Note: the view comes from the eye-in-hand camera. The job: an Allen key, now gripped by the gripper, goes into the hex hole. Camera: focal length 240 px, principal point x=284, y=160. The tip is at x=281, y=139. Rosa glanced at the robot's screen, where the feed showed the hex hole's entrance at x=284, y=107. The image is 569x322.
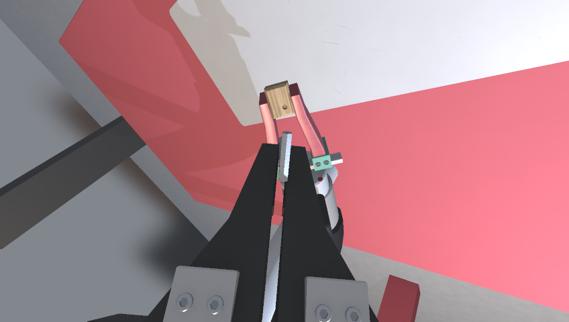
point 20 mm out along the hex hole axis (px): x=283, y=113
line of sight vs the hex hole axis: 13°
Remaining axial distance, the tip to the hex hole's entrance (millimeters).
Unclear when looking along the axis: roughly 64 to 85 mm. A side view would settle it.
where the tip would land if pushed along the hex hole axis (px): x=285, y=109
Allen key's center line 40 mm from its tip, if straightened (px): x=277, y=174
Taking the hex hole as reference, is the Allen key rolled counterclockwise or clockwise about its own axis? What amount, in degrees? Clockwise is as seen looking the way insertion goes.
Can't tell exactly from this view: probably between 47° clockwise and 3° counterclockwise. A closer look or another angle would help.
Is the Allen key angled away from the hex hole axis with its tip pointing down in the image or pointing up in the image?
down
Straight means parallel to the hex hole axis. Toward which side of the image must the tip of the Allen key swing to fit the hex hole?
Right
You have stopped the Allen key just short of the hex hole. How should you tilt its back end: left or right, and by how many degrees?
Left, 3°
